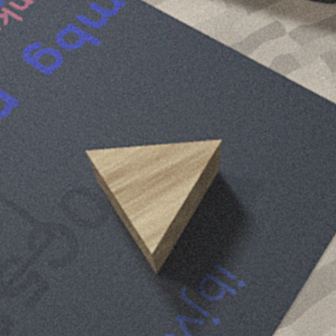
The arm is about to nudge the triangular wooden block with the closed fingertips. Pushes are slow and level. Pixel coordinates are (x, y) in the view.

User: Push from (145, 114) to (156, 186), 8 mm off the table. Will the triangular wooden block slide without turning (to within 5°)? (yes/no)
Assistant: yes

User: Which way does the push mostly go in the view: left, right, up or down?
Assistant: down
